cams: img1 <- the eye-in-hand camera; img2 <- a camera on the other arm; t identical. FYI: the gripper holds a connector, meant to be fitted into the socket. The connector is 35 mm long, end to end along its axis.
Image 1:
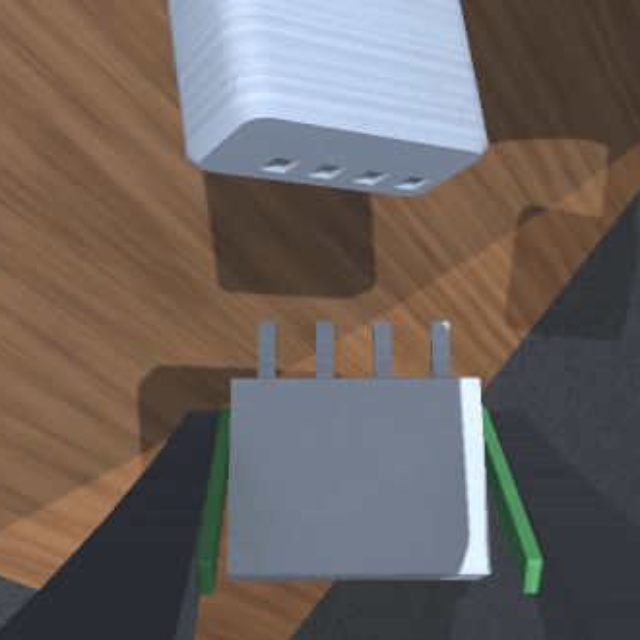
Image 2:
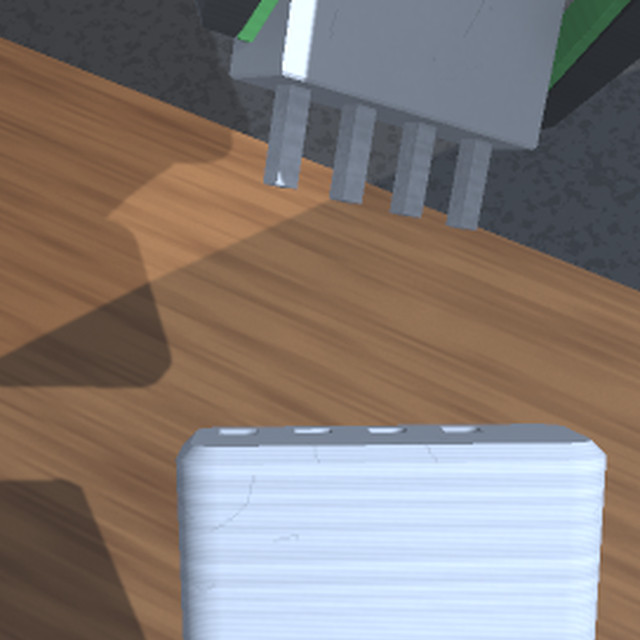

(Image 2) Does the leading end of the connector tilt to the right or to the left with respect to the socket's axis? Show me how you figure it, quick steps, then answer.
Leading end at [375, 208]
10 mm back along its center line: [392, 104]
If it were straight, that would be at [376, 102]
The difference has a component of 16.3 px to the right
At about 9.96 px/mm, that's 16.3 / 9.96 = 1.6 mm
Its rear end leans asin(1.6 / 10) = 9° that way, so its leading end points to the left
So: left
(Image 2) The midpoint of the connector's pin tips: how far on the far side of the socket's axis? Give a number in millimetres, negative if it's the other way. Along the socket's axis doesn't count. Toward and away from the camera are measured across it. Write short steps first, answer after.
Image 2: leading end at [375, 208], socket at [350, 430]
Image 1: leading end at [353, 325], socket at [349, 175]
Let g be the gap along the axis, d the offset away from image 2's camera, and s the offset to the right in image 2
s ≈ 2.5 mm
In image 2 it looks 22.5 mm out along the axis: 0.99 g + 0.12 d = 22.5
In image 1 it looks -2.9 mm across the axis (right is positive): -0.69 d - 0.72 s = -2.9
Solving: g = 22.5 mm, d = 1.6 mm
So: 1.6
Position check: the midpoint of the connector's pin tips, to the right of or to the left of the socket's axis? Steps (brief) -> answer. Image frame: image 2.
Leading end at [375, 208], socket at [350, 430]
Gap along the axis ≈ 22.5 mm
Pushed straight in, it lands at [374, 428]
Its miss has a component of 23.6 px to the right
Scale that way ≈ 9.29 px/mm
Offset = 23.6 / 9.29 = 2.5 mm
So: right
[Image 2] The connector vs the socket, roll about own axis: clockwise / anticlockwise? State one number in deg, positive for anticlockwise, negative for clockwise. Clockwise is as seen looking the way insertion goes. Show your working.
Across its leading end, its midline runs from [269, 184] to [469, 229]
Matched to the socket, that would run from [248, 186] to [500, 230]
So it's rolled about 33° anticlockwise
So: 33
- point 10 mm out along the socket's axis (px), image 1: [359, 239]
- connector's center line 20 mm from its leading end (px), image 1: [355, 466]
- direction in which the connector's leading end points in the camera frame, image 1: [0.00, -0.95, 0.32]
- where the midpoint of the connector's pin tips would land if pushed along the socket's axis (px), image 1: [329, 176]
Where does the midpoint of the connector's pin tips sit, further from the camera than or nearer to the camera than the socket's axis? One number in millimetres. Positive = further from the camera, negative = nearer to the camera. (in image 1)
-0.6
